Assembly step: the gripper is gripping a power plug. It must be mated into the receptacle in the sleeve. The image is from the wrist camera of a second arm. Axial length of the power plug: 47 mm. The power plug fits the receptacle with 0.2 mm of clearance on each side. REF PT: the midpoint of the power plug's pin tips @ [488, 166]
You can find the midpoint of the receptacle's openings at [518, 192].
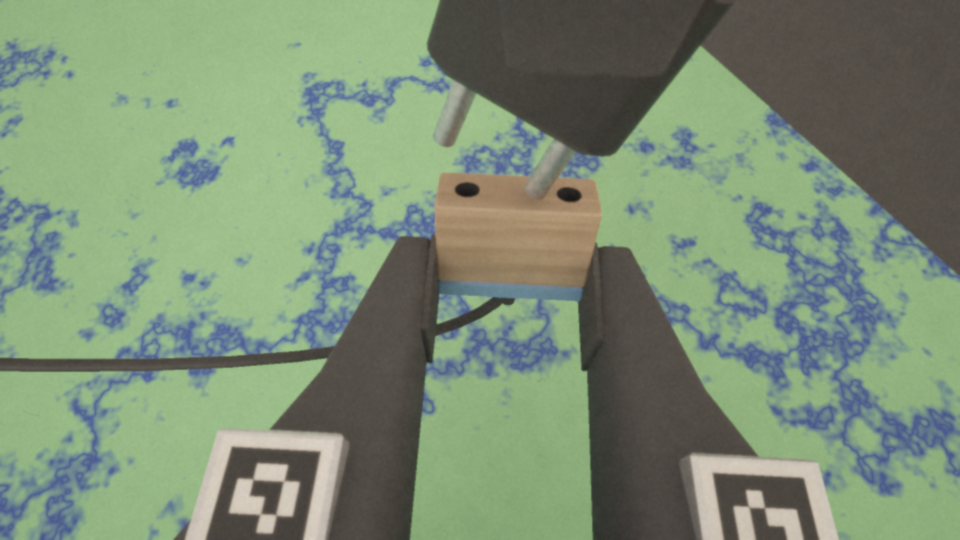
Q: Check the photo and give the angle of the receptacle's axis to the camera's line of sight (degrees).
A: 53.4°
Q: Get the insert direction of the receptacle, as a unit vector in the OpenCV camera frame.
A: [-0.03, 0.70, 0.71]
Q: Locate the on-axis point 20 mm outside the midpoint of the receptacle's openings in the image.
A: [528, 90]
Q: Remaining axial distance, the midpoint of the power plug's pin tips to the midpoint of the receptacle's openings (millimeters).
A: 4.2 mm
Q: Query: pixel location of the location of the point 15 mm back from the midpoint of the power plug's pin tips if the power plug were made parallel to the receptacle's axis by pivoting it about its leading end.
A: [492, 88]
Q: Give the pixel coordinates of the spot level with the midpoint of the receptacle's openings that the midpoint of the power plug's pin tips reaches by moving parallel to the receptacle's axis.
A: [487, 185]
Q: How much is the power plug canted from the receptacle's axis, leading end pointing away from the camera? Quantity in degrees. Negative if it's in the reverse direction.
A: 9.9
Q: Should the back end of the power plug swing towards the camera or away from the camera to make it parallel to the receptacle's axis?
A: Away
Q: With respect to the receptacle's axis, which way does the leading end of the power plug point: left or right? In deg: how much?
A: Left, 19.1°
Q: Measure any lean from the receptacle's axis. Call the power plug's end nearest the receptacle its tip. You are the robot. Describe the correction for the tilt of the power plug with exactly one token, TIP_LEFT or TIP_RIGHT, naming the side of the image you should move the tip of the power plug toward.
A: TIP_RIGHT
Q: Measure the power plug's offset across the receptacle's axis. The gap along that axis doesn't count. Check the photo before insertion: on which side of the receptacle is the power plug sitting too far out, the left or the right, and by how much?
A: The left, 5.7 mm
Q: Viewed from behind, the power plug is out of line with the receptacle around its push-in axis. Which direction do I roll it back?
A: Counterclockwise
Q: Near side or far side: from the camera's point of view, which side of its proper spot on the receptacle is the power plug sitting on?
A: Far side
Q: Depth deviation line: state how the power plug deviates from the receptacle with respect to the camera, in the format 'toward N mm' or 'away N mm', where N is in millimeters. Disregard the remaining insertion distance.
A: away 1.6 mm
